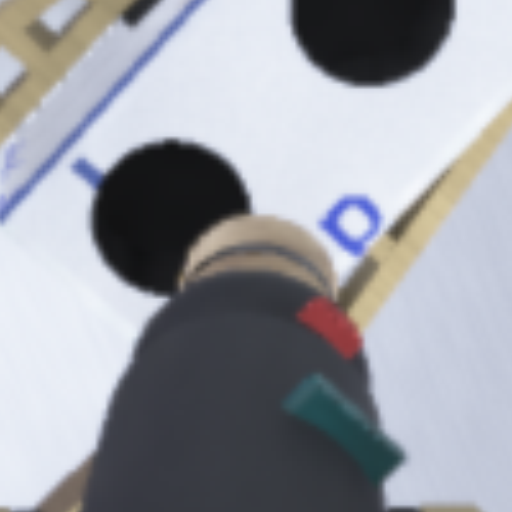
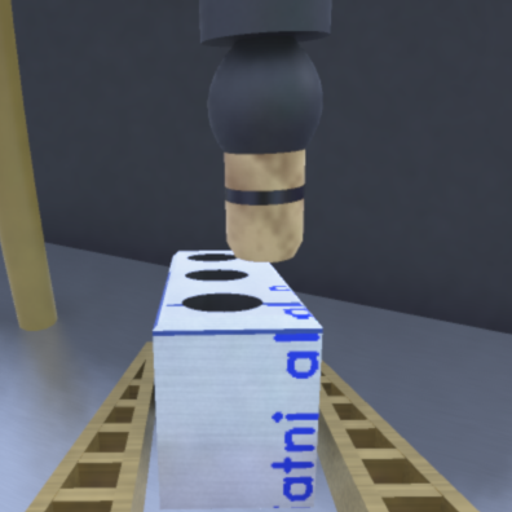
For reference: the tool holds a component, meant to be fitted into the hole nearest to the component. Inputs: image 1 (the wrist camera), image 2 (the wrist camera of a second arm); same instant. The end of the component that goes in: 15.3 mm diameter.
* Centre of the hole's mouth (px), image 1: (171, 219)
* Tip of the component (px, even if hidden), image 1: (261, 278)
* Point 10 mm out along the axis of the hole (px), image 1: (174, 244)
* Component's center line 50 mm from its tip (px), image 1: (235, 501)
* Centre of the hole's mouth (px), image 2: (222, 302)
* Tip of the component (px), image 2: (264, 253)
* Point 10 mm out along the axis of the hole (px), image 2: (221, 253)
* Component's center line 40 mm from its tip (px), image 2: (264, 36)
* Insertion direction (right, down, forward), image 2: [0.02, 0.97, 0.25]
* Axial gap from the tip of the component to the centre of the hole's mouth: 9.3 mm
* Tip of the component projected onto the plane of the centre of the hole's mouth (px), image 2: (263, 297)
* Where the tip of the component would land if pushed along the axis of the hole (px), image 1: (254, 254)

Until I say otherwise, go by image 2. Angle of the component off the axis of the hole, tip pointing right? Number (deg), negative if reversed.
1

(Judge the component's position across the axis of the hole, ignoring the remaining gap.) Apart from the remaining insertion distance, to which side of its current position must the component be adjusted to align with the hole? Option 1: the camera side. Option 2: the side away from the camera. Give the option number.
1

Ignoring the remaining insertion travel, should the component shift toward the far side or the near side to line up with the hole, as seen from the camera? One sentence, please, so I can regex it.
It should shift toward the near side.

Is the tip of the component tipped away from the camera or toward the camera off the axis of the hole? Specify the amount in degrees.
Away, 7°

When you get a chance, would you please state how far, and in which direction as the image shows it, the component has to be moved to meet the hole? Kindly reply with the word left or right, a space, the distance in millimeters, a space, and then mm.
left 8.6 mm

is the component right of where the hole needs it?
yes
